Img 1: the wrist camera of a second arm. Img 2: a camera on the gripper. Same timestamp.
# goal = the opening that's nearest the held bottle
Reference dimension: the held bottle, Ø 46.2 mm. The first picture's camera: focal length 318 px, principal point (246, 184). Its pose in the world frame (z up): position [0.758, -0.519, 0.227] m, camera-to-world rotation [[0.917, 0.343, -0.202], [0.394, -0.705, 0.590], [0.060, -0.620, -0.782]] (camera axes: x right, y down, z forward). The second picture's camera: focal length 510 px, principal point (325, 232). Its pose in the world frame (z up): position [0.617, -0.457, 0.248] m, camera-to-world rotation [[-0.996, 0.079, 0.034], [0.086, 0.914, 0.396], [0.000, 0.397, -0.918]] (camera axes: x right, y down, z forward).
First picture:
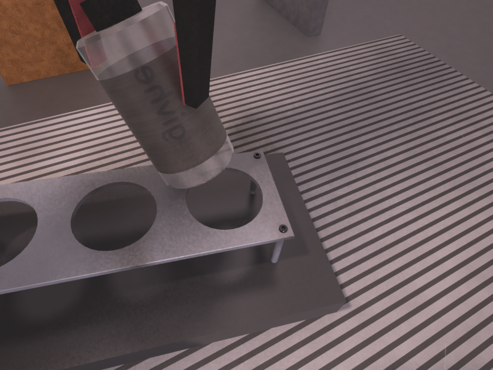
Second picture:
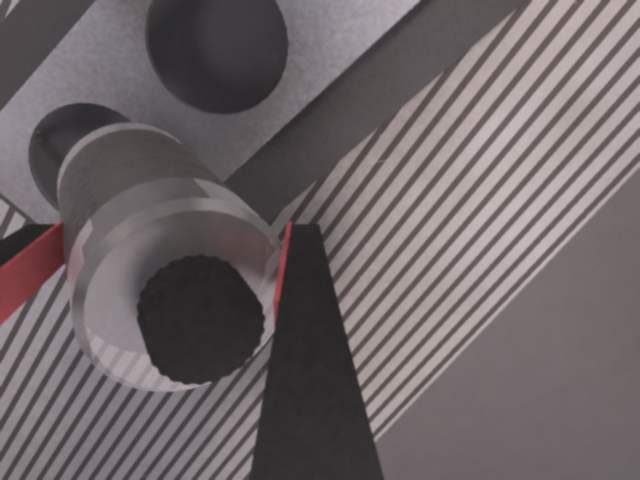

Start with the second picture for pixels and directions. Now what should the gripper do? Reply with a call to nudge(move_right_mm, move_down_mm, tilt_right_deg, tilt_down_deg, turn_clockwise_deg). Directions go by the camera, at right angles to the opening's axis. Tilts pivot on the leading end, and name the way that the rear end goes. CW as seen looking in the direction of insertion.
nudge(-19.2, -2.3, -27, 0, 0)
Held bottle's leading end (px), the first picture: (199, 165)
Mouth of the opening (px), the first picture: (224, 196)
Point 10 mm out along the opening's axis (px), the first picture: (224, 186)
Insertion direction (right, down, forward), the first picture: [-0.06, 0.62, 0.78]
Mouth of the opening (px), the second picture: (94, 168)
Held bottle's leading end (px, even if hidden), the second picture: (132, 188)
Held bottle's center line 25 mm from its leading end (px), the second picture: (144, 211)
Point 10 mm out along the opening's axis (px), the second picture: (83, 176)
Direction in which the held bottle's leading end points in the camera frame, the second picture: [-0.46, -0.36, 0.81]
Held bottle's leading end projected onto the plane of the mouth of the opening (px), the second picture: (146, 174)
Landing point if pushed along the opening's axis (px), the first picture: (201, 181)
